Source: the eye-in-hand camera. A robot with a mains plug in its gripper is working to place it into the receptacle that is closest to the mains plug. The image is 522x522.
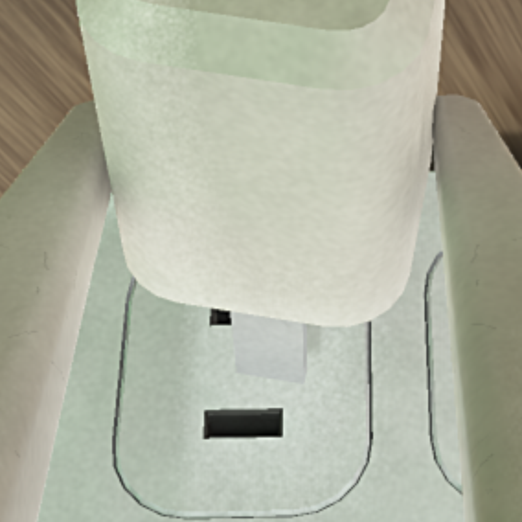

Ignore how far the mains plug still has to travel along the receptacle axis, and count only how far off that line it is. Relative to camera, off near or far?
Near
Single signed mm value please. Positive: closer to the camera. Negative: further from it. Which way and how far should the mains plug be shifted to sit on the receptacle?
-3.4
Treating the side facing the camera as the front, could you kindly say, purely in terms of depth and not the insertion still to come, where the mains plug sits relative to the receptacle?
In front of it
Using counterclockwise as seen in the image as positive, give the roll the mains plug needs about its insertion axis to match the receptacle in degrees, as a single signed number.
11
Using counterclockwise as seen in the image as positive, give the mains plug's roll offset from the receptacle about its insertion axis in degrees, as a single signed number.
-11
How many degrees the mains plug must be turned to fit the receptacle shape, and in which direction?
11° counterclockwise
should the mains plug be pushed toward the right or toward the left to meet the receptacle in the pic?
toward the left
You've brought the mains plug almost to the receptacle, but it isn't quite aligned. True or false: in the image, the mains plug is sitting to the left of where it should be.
False
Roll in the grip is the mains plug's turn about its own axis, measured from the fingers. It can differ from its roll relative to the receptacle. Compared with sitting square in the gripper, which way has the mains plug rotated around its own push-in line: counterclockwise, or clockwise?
It has rotated clockwise, by 11 degrees.
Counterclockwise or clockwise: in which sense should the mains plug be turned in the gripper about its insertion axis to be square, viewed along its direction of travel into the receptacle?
Counterclockwise
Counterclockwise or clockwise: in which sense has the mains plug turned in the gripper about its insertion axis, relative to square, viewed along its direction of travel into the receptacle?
Clockwise
